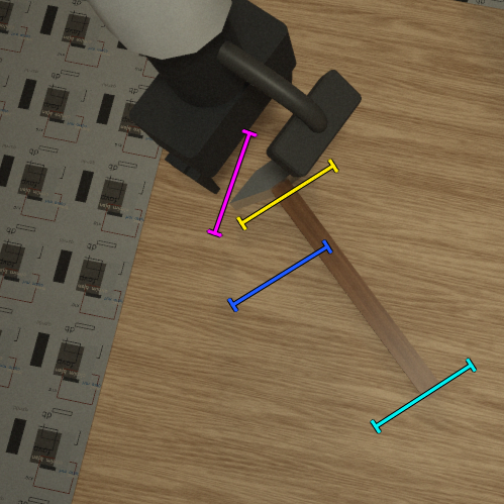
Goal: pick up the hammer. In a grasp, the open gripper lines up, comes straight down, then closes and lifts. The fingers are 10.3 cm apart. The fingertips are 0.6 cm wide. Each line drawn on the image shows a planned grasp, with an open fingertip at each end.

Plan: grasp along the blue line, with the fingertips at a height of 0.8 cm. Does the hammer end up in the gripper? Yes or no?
No
